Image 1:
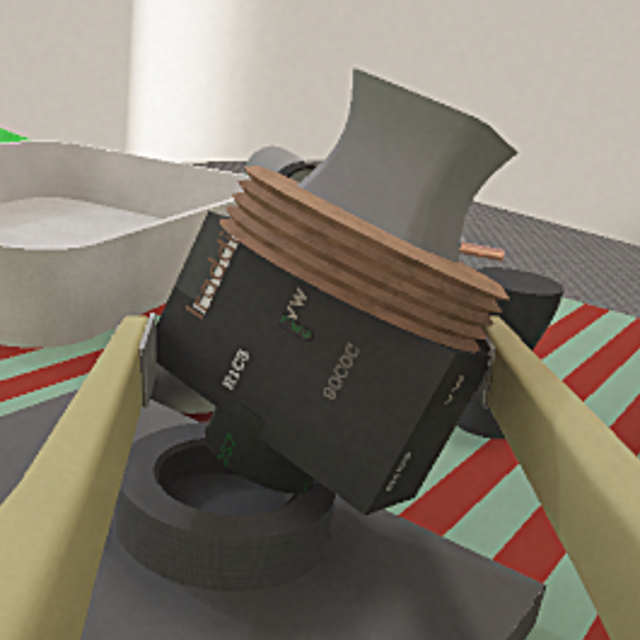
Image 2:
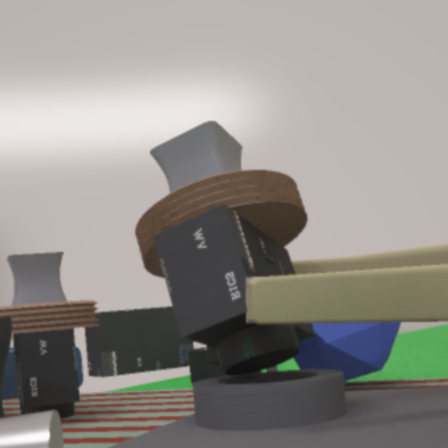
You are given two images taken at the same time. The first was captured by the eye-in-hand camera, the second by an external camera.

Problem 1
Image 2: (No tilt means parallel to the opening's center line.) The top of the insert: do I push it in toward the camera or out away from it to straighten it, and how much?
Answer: In toward the camera, 16 degrees
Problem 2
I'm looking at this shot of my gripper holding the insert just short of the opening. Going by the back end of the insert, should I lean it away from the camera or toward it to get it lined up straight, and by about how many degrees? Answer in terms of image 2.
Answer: Toward the camera, 16°
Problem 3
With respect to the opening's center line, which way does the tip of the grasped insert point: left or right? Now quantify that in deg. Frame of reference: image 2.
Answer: 12° right
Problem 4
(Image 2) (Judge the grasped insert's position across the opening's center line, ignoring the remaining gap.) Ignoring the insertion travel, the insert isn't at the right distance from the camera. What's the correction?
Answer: Bring it closer to the camera.
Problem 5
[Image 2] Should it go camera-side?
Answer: Yes.
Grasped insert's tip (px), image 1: (258, 459)
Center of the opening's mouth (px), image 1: (228, 473)
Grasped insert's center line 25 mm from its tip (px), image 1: (322, 335)
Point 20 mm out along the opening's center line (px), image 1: (239, 370)
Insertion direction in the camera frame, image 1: [-0.11, 0.92, 0.37]
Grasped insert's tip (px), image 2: (262, 362)
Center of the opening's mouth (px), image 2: (267, 377)
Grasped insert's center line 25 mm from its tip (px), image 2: (236, 276)
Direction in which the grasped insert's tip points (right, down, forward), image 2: [0.27, 0.92, -0.28]
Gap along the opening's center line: 4 mm
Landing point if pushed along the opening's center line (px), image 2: (263, 376)
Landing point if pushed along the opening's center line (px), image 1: (255, 477)
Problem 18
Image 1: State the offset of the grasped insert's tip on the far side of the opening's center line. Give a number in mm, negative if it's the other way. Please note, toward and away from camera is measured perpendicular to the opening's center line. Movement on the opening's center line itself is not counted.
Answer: -1
